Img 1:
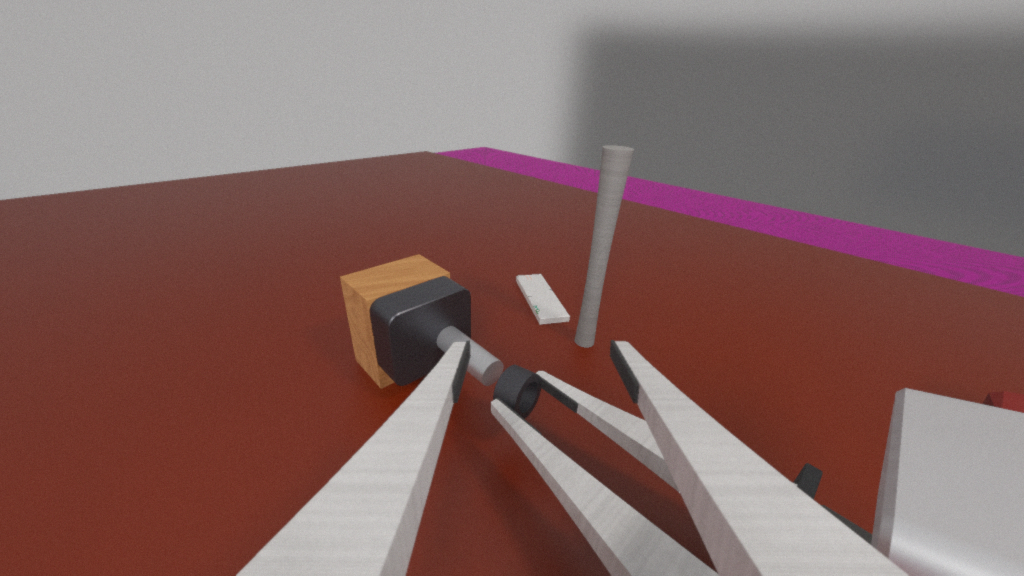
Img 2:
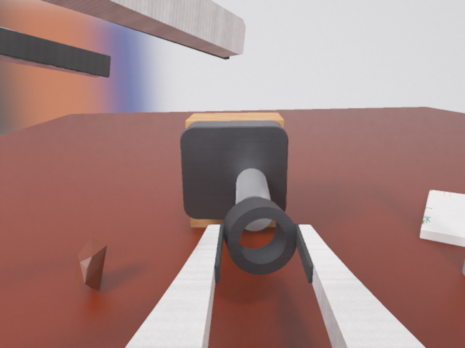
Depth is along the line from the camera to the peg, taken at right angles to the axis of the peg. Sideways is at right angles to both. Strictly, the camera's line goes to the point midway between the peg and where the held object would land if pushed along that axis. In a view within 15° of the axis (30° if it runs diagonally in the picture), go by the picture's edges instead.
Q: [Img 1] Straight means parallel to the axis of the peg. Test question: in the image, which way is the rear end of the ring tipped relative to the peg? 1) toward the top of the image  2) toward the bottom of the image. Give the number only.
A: 1

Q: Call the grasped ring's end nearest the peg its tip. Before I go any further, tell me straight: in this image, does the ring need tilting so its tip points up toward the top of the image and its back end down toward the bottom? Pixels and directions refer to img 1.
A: Yes

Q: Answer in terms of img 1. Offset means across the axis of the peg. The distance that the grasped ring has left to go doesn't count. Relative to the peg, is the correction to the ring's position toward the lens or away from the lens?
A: Toward the lens

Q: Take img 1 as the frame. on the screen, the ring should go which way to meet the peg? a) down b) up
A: b
